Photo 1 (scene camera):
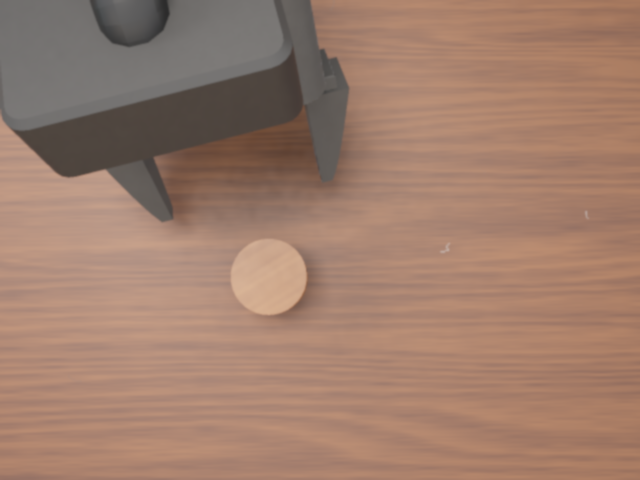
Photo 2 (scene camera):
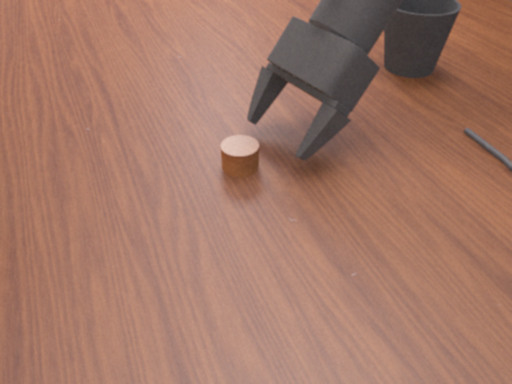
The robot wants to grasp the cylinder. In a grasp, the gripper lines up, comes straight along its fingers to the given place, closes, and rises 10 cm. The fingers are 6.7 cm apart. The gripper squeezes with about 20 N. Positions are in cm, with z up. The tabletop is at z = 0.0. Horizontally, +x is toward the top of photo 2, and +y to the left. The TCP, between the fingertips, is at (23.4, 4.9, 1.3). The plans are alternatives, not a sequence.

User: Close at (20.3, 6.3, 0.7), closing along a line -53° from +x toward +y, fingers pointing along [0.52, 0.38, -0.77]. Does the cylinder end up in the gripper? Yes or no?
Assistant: No

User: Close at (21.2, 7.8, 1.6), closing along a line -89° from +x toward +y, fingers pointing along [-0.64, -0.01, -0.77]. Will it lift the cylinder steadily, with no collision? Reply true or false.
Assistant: true

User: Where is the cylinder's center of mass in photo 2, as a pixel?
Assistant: (240, 156)

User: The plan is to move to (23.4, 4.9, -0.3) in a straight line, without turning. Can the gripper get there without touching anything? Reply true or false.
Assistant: false

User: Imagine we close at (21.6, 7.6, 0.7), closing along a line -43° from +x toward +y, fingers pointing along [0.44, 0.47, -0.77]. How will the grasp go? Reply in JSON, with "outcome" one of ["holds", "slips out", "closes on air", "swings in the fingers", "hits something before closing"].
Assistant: {"outcome": "holds"}

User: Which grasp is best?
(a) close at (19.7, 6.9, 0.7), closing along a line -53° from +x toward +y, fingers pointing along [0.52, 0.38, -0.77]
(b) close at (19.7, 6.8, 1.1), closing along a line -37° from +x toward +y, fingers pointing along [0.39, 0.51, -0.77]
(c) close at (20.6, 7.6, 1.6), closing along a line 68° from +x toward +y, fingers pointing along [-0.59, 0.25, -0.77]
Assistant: (c)

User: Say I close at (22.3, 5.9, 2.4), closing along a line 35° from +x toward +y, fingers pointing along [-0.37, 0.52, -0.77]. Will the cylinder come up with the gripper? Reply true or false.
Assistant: false

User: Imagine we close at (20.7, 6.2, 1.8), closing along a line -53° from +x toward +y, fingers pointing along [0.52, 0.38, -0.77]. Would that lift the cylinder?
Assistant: No

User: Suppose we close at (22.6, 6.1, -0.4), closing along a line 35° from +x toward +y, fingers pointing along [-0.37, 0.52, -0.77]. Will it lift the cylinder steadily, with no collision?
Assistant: No
